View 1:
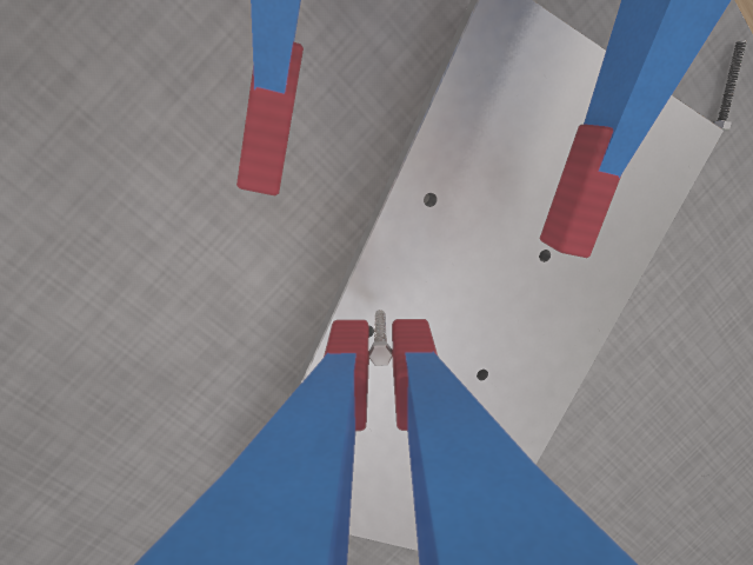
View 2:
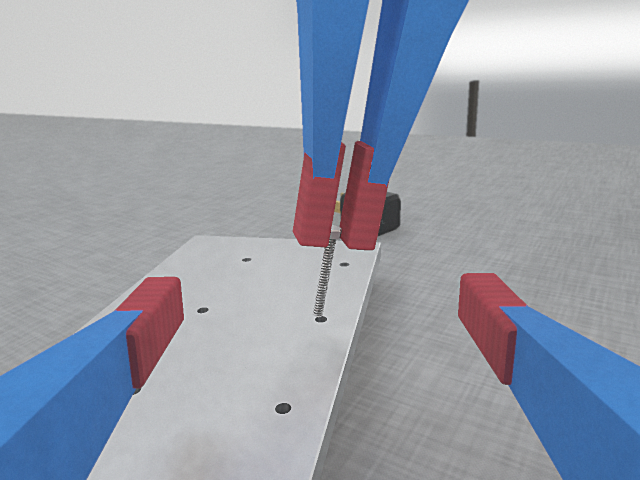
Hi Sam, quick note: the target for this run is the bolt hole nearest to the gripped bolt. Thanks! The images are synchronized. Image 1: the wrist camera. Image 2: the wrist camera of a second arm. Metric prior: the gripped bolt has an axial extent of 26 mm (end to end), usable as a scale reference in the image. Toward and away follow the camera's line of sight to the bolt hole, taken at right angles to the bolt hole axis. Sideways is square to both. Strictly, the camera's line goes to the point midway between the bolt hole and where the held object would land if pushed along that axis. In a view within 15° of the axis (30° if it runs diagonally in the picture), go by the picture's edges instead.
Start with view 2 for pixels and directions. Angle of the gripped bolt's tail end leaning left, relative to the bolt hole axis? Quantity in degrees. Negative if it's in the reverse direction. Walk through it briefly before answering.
Tip at (317, 314)
20 mm back along its center line: (329, 249)
If it were straight, that would be at (313, 250)
The difference has a component of 15.6 px right
At about 3.7 px/mm, that's 15.6 / 3.7 = 4.2 mm
Its tail end leans asin(4.2 / 20) = 12° that way, so its tip points left
Answer: -12
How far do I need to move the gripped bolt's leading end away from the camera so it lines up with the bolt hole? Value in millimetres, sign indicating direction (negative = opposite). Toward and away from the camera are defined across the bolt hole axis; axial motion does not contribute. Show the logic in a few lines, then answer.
View 2: tip at (317, 314), bolt hole at (321, 319)
View 1: tip at (380, 314), bolt hole at (367, 331)
Let g be the gap along the axis, d the offset away from view 2's camera, and s the offset to the right in view 2
s ≈ -1.0 mm
In view 2 it looks 1.3 mm out along the axis: 0.86 g + 0.51 d = 1.3
In view 1 it looks 5.0 mm across the axis (right is positive): -0.61 d - 0.79 s = 5.0
Solving: g = 5.6 mm, d = -6.9 mm
Answer: 6.9
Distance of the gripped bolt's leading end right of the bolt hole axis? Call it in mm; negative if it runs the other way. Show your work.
Tip at (317, 314), bolt hole at (321, 319)
Gap along the axis ≈ 5.7 mm
Pushed straight in, it lands at (318, 332)
Its miss has a component of 3.2 px left
Scale that way ≈ 3.39 px/mm
Offset = 3.2 / 3.39 = 0.9 mm
Answer: -0.9
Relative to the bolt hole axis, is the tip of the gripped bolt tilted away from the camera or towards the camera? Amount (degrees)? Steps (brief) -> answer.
If it were straight, the gripped bolt would be seen about 60° from end-on
It's seen about 63° from end-on
Its tail end leans 63 - 60 = 3° away from the camera, so its tip points towards the camera
Answer: 3° towards
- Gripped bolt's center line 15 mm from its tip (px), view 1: (380, 336)
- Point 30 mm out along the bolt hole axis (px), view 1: (394, 380)
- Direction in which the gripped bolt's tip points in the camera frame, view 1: [0.00, -0.27, 0.96]
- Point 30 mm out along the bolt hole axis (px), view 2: (315, 226)
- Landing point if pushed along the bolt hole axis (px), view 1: (375, 307)
